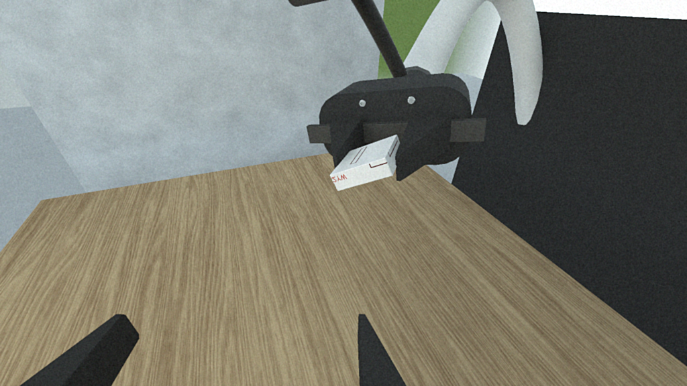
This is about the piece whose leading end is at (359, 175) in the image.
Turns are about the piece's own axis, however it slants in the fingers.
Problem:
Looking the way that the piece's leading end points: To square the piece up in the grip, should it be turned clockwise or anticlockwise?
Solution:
anticlockwise

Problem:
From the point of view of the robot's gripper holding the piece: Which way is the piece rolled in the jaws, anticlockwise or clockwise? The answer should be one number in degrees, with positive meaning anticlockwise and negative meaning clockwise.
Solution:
-18.6
